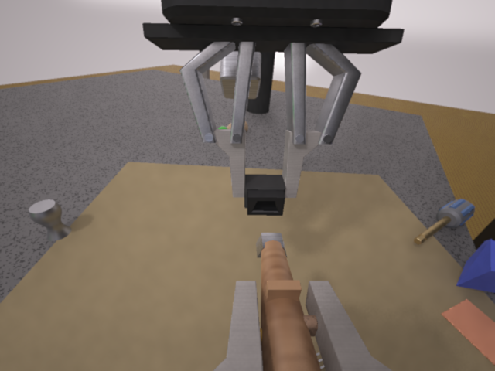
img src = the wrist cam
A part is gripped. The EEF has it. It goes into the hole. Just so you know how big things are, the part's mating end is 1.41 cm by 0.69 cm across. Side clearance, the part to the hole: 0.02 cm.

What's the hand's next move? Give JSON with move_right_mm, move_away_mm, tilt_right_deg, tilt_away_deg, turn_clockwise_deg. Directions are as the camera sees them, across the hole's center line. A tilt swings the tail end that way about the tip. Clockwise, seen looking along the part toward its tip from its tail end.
{"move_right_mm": -0.2, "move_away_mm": 0.0, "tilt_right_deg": 0, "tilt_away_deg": 0, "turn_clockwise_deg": 0}
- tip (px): (270, 237)
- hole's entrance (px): (265, 206)
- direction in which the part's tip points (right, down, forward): [-0.01, -0.55, 0.84]
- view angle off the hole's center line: 40°
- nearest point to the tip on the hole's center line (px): (270, 237)
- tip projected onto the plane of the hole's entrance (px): (266, 206)
